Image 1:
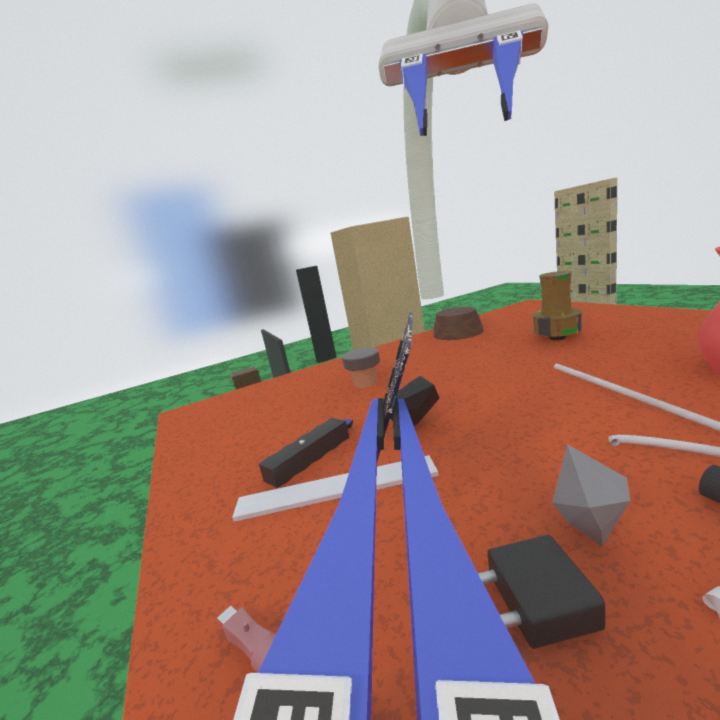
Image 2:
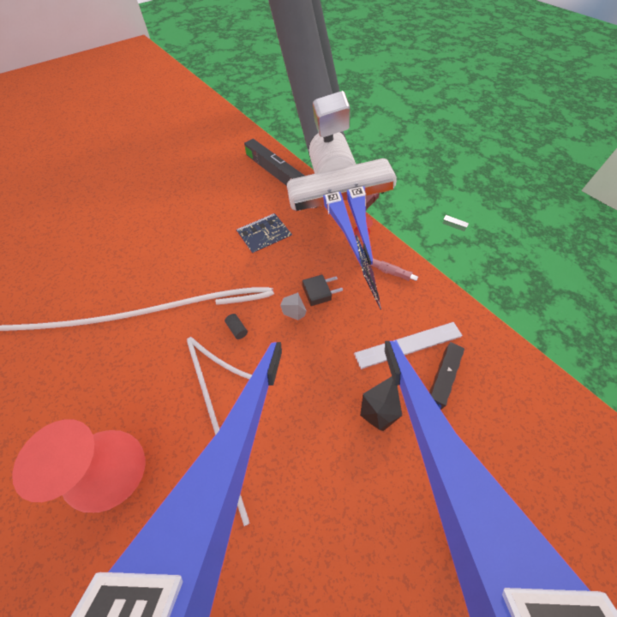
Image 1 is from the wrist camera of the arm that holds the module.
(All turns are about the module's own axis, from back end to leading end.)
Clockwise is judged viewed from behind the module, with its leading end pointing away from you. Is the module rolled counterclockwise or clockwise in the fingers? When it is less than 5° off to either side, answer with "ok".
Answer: clockwise
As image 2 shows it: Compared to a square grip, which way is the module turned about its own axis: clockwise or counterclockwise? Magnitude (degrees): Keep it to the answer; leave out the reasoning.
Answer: counterclockwise, 15.2°
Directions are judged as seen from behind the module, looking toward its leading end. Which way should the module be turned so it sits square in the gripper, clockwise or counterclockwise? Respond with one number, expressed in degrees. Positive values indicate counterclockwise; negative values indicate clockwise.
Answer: 15.2
